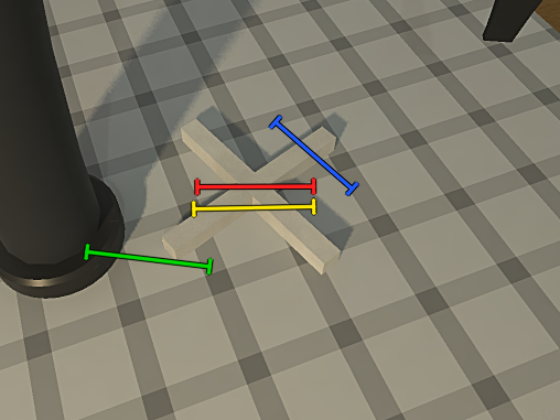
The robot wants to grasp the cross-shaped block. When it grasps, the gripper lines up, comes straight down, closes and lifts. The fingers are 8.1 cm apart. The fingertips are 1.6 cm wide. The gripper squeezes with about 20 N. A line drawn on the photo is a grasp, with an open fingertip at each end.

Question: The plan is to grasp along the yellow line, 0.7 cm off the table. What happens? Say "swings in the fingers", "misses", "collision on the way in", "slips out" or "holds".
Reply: holds
